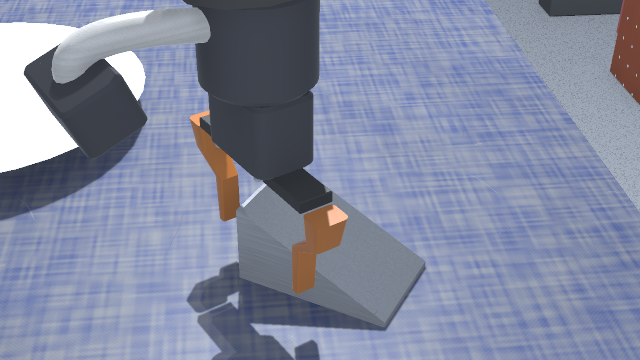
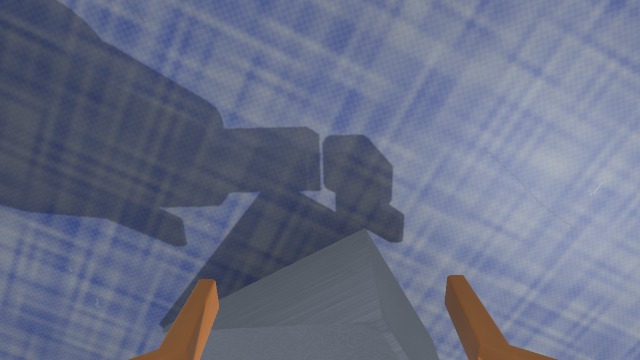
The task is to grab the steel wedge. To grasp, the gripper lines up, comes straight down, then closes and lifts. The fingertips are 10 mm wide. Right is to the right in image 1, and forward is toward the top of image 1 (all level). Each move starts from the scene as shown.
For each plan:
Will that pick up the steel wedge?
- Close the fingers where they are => No.
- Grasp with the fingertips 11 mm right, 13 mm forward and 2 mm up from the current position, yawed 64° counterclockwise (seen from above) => No.
